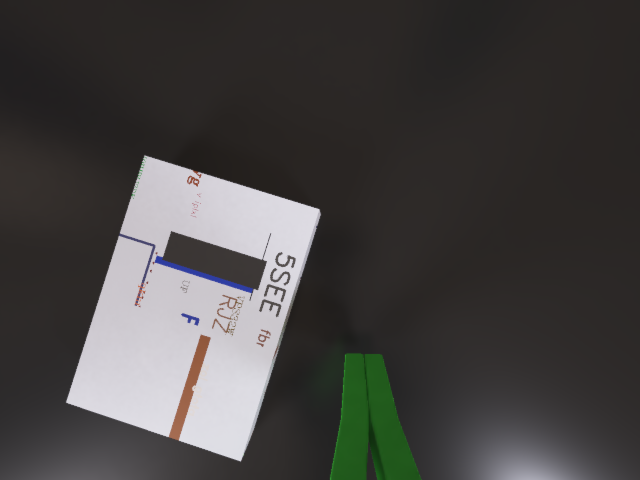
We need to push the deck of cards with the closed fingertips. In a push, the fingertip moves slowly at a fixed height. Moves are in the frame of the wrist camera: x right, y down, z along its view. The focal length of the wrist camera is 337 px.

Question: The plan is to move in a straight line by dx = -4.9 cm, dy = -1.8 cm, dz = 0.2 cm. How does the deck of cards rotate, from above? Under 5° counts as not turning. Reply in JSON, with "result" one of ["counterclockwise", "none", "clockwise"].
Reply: {"result": "none"}

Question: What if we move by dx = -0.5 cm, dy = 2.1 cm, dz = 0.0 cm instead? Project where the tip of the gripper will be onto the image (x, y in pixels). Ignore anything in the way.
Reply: (348, 421)
